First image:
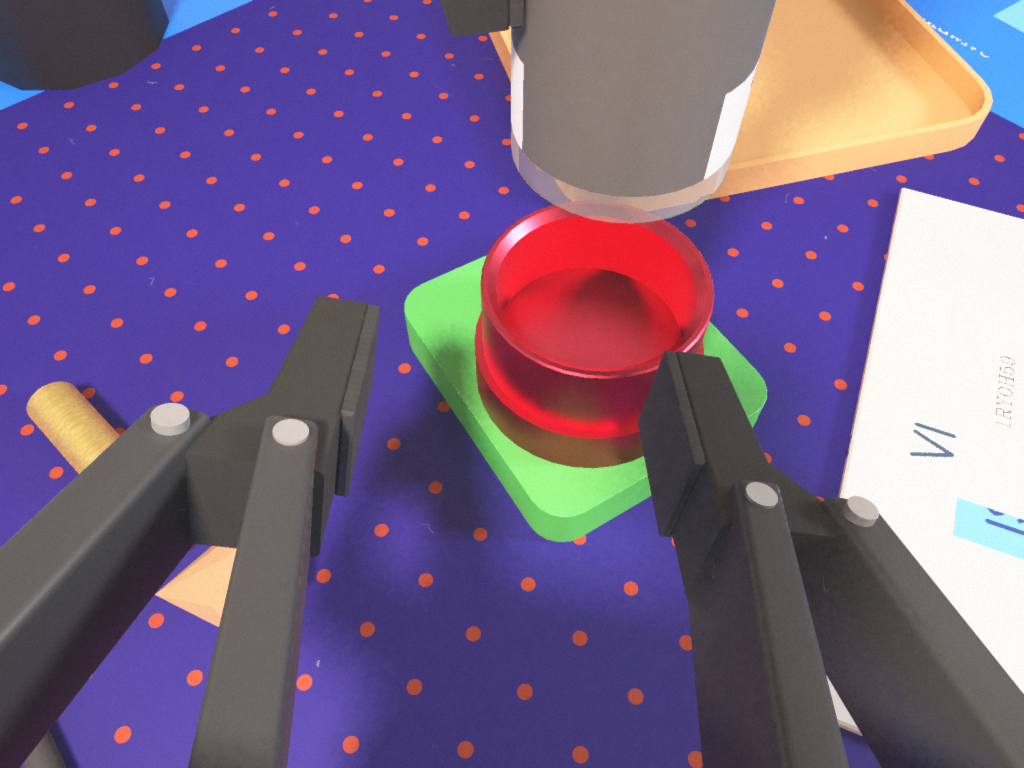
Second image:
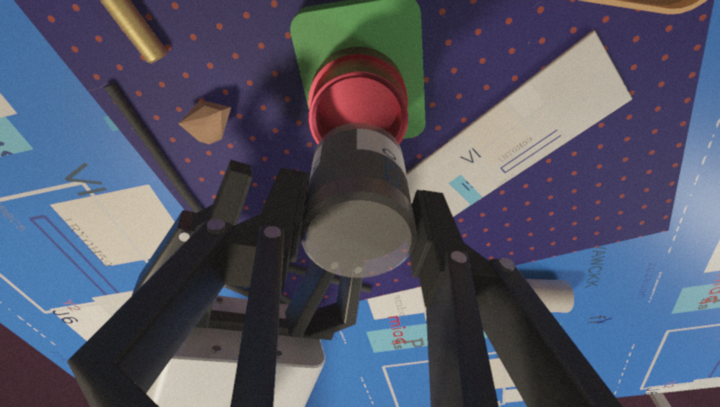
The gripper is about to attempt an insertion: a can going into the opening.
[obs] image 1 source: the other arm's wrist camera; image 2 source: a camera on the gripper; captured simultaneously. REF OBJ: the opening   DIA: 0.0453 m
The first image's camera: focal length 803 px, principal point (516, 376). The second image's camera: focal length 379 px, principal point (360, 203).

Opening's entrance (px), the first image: (597, 281)
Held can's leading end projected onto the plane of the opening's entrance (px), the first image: (599, 285)
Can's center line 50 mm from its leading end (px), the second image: (358, 236)
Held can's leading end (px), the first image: (618, 154)
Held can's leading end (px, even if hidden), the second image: (358, 161)
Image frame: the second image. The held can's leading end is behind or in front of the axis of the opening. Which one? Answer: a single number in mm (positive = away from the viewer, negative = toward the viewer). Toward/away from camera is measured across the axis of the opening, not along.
1
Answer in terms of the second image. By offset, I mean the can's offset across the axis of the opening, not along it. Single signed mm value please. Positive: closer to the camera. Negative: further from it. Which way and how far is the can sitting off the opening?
-1
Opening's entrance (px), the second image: (358, 121)
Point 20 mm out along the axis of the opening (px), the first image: (606, 216)
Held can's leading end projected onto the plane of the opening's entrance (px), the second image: (358, 124)
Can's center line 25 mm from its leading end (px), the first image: (635, 29)
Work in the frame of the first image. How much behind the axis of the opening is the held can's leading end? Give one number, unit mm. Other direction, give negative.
-1
